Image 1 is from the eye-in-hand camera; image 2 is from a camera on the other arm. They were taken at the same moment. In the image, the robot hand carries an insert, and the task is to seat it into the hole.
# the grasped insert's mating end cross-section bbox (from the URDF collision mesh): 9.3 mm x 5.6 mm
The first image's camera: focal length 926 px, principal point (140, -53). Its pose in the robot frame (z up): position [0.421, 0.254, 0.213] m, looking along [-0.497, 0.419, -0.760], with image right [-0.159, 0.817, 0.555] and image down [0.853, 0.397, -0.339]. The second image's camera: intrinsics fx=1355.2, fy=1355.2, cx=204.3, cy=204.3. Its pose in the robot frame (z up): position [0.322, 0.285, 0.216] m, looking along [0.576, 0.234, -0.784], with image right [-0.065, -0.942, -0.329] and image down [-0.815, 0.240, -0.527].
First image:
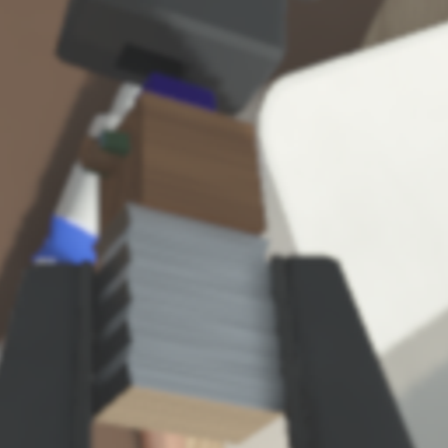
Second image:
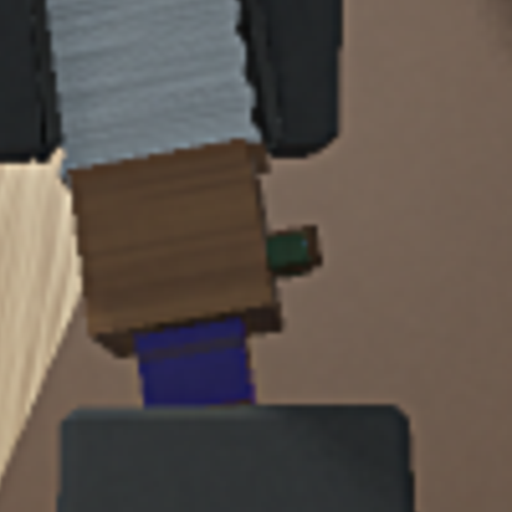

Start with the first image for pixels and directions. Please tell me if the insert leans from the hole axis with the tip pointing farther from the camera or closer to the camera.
farther
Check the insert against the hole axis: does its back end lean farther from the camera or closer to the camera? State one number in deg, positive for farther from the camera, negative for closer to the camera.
-2.9
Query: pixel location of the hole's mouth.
(153, 65)
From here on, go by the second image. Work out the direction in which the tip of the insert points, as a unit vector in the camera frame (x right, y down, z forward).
[0.15, 0.95, -0.28]
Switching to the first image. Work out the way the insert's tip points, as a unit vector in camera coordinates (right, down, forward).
[-0.01, -0.68, 0.73]
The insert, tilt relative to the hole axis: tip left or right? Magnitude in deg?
8.8° left
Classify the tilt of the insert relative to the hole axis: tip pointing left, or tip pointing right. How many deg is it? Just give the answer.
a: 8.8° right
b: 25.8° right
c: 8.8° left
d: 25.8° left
c
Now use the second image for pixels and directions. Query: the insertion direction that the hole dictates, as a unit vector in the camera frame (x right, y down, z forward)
[0.01, 0.93, -0.36]
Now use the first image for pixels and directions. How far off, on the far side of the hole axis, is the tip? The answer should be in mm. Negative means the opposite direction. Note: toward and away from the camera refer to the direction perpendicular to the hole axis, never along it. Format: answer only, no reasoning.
+3
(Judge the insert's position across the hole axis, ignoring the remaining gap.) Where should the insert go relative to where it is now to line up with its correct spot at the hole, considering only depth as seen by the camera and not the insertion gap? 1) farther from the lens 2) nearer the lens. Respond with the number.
2
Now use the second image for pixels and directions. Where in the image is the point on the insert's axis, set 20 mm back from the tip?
(170, 192)
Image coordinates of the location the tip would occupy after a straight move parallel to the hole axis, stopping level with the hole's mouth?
(202, 433)
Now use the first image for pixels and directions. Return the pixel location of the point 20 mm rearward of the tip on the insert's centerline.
(179, 229)
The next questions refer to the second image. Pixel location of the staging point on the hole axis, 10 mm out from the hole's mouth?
(244, 315)
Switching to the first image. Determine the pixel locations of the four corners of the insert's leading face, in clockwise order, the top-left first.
(152, 73), (211, 91), (192, 113), (134, 96)
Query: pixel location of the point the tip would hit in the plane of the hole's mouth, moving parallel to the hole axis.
(174, 81)
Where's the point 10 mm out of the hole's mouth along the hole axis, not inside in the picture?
(142, 129)
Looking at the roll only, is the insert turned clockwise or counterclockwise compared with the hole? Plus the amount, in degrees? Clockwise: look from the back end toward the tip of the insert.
7.4° clockwise
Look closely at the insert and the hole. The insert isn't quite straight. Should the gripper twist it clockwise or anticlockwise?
anticlockwise
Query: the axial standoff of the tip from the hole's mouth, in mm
2
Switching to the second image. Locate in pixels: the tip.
(202, 410)
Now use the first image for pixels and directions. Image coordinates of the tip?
(173, 93)
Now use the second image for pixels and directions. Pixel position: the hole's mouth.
(246, 429)
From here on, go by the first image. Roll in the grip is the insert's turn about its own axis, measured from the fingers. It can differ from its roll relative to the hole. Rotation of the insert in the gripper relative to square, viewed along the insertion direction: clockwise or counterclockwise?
Clockwise
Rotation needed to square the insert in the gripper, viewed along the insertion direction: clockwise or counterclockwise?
Counterclockwise
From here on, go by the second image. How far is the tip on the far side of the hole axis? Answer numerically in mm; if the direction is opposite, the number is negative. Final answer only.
+2
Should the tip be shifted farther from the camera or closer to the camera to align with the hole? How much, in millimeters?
2 mm closer
